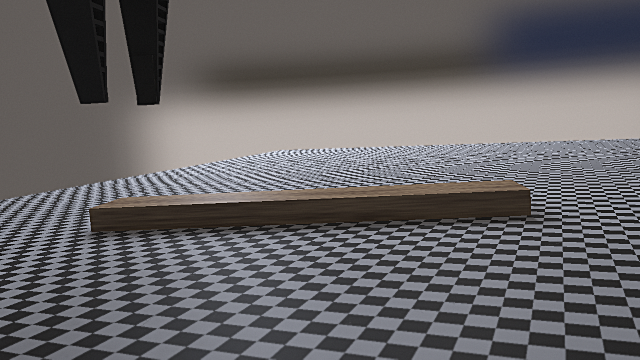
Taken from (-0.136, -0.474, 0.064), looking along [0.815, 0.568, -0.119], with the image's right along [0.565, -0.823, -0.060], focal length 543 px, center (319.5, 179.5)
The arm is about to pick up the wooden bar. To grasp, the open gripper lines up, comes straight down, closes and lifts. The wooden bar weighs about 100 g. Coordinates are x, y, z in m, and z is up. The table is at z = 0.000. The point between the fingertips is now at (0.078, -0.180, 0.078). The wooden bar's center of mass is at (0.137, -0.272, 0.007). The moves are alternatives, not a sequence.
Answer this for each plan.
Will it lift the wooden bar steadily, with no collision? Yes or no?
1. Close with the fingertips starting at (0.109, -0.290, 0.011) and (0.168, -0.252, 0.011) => Yes
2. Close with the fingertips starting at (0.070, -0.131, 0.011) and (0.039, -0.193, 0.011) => No
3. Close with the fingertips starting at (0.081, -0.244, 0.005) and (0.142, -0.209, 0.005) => Yes
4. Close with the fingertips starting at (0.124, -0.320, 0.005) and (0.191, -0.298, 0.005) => Yes
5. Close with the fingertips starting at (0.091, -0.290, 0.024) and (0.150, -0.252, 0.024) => No
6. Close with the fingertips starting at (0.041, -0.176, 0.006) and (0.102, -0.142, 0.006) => Yes
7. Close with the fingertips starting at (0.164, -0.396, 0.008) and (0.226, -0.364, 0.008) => Yes
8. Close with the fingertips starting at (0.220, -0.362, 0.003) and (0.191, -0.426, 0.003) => No
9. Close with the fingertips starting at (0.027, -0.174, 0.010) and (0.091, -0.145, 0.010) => No
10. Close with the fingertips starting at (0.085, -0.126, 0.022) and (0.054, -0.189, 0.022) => No
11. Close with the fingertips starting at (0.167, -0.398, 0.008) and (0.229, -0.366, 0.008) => Yes
